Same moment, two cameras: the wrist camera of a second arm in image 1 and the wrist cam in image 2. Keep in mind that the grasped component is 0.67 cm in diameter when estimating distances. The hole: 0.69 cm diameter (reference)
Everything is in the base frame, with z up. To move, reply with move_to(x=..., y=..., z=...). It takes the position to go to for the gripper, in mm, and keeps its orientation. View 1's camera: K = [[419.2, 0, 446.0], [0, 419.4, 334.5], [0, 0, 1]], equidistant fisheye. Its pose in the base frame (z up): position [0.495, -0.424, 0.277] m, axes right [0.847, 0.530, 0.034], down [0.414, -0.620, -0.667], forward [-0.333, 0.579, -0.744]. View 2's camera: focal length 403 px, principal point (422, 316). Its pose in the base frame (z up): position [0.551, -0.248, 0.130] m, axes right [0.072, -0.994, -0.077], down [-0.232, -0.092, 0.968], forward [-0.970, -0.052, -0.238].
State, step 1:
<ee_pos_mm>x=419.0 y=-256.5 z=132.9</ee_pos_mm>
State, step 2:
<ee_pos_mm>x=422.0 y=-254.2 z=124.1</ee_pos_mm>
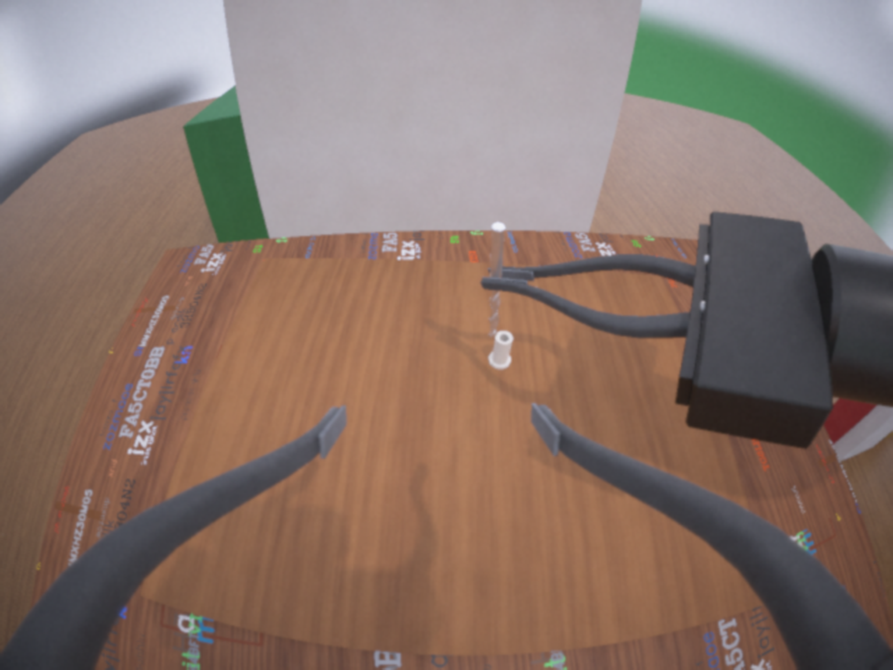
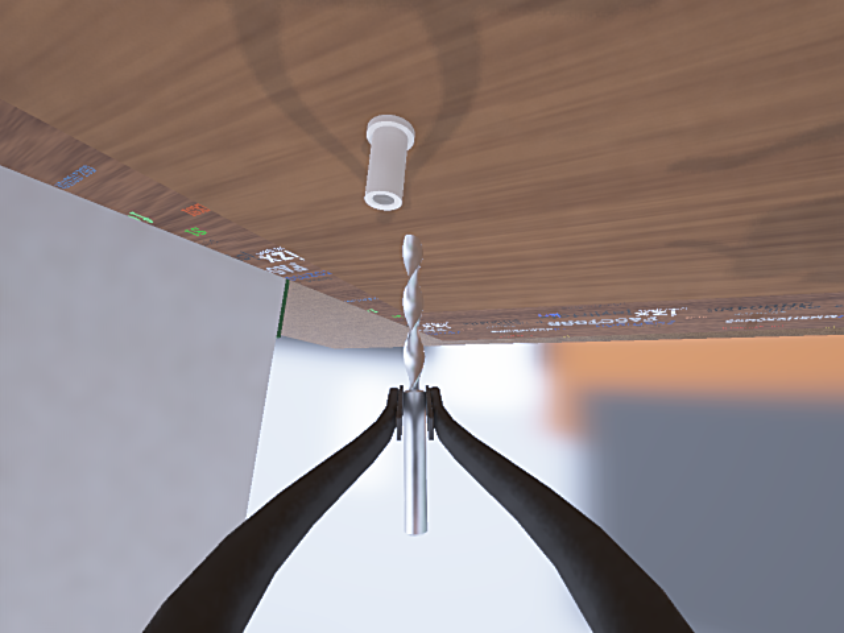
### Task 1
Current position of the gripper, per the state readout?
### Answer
x=422.0 y=-254.2 z=124.1

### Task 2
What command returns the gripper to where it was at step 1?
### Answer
move_to(x=419.0, y=-256.5, z=132.9)

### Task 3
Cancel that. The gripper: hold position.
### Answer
move_to(x=422.0, y=-254.2, z=124.1)
